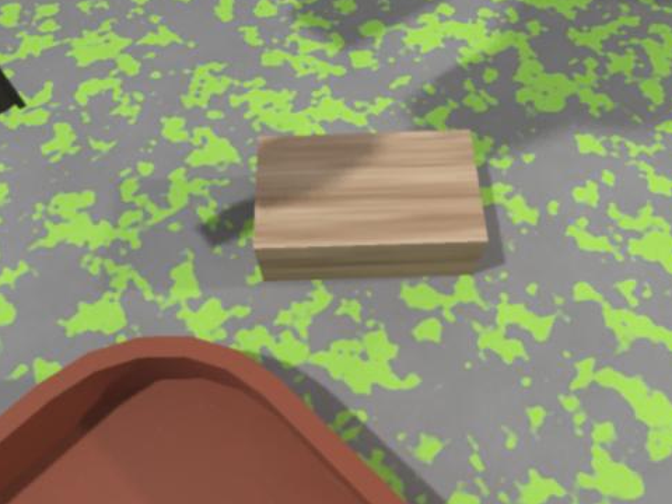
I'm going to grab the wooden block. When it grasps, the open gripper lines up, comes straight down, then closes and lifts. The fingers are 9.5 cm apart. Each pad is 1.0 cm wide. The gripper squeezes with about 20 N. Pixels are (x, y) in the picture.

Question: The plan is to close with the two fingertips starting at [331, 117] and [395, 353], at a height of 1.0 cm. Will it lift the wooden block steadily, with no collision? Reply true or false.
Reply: true
